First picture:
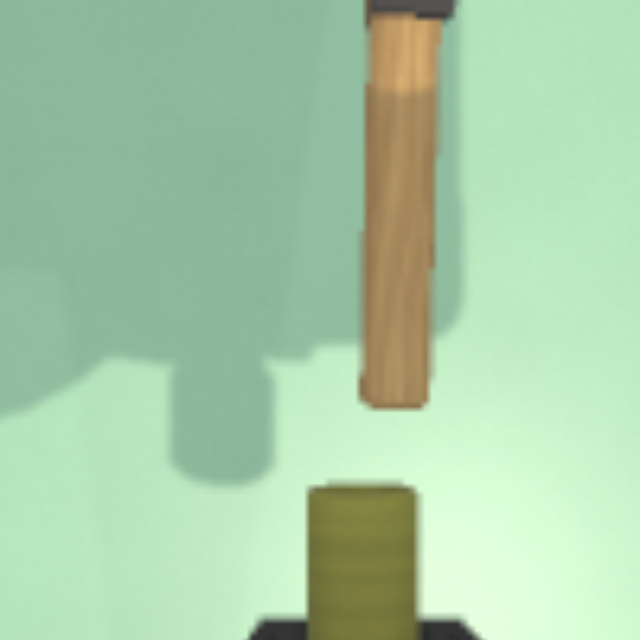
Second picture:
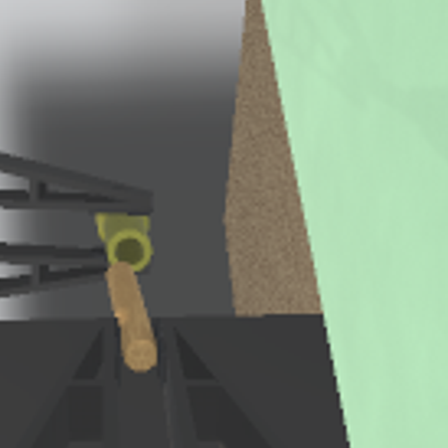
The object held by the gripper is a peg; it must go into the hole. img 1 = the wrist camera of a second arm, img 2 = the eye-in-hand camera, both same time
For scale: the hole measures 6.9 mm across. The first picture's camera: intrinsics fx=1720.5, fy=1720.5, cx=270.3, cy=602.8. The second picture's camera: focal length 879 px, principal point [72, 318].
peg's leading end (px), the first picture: [394, 407]
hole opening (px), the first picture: [362, 489]
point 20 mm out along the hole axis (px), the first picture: [361, 272]
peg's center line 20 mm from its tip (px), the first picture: [400, 184]
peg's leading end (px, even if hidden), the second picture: [120, 273]
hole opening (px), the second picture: [129, 252]
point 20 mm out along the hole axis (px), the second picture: [135, 278]
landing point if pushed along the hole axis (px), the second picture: [118, 263]
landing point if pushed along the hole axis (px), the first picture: [394, 492]
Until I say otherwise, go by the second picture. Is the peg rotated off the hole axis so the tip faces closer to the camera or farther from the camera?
closer
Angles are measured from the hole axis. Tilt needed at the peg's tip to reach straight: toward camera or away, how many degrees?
Away, 2°
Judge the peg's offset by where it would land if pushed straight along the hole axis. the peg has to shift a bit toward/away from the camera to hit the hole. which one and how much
toward, 2 mm
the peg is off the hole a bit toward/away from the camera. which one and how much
away, 2 mm
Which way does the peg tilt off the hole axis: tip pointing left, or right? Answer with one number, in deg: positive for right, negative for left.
-1
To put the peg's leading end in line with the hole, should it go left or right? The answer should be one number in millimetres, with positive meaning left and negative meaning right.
-3
